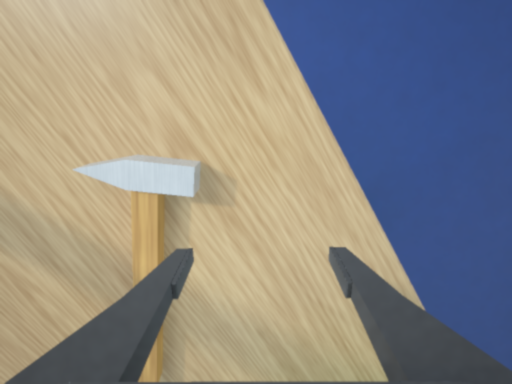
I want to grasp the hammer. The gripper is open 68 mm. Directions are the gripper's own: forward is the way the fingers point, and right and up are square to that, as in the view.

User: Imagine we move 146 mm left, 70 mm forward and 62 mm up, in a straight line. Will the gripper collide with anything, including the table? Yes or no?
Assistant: No
